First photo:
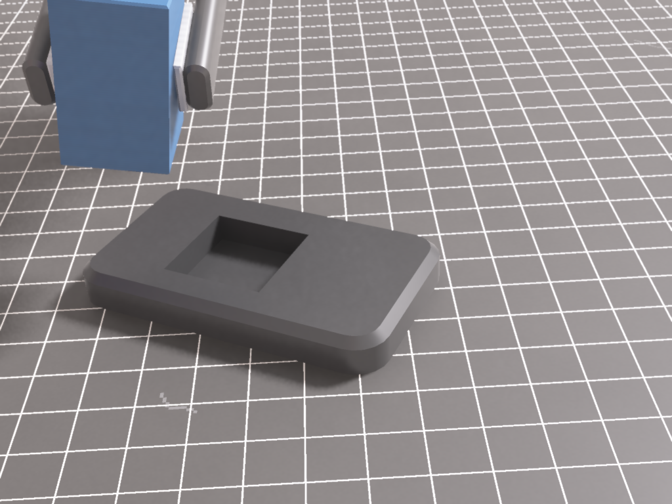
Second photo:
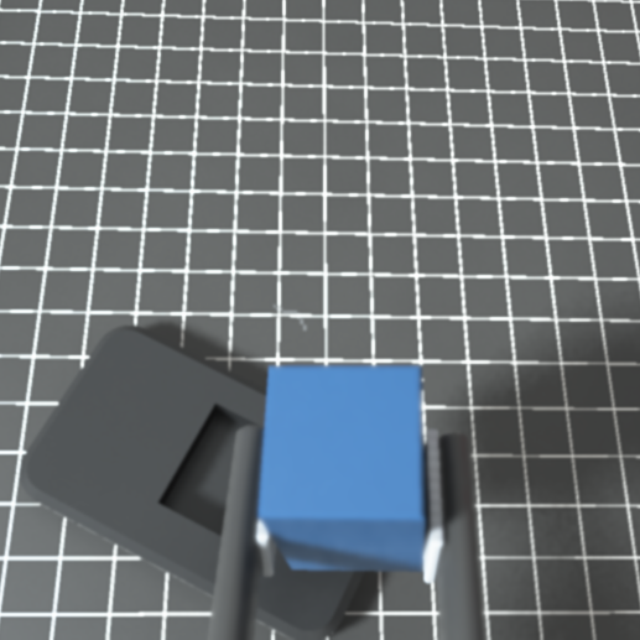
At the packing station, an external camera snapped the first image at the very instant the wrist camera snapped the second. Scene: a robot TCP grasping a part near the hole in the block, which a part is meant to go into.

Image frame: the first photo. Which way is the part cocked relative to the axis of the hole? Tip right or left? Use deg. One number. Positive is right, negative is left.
-7
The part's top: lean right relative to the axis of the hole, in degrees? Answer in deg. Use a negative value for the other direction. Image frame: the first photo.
7
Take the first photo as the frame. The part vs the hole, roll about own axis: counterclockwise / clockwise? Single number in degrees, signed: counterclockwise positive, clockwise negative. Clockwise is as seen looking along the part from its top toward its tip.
25
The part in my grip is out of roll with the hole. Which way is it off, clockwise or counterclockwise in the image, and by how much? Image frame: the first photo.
Counterclockwise, by 25°.
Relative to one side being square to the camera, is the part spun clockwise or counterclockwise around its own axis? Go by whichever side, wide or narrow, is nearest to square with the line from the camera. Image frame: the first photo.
clockwise
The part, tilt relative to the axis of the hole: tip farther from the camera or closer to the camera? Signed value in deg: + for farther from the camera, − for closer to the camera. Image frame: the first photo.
5
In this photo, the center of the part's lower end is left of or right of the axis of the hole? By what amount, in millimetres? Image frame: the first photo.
19.9 mm left
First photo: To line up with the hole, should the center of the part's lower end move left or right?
right
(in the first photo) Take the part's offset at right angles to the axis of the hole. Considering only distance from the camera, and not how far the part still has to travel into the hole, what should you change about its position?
Move it closer to the camera
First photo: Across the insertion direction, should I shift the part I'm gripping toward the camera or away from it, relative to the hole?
I should shift it toward the camera.
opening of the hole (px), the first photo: [237, 251]
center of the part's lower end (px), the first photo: [124, 143]
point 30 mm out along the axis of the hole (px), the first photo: [222, 125]
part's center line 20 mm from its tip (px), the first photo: [121, 56]
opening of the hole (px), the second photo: [237, 477]
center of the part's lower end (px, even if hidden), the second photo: [358, 506]
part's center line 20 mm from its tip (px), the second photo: [350, 472]
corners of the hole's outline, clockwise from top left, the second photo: [215, 403], [314, 453], [260, 557], [157, 502]
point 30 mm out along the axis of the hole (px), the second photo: [230, 438]
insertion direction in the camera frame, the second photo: [-0.06, 0.40, 0.92]
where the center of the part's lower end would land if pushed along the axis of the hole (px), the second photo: [348, 527]
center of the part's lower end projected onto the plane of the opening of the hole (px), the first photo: [141, 232]
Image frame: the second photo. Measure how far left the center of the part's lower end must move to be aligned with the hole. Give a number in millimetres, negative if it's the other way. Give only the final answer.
22.0
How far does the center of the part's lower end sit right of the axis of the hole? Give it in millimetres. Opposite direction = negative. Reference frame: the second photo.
22.0
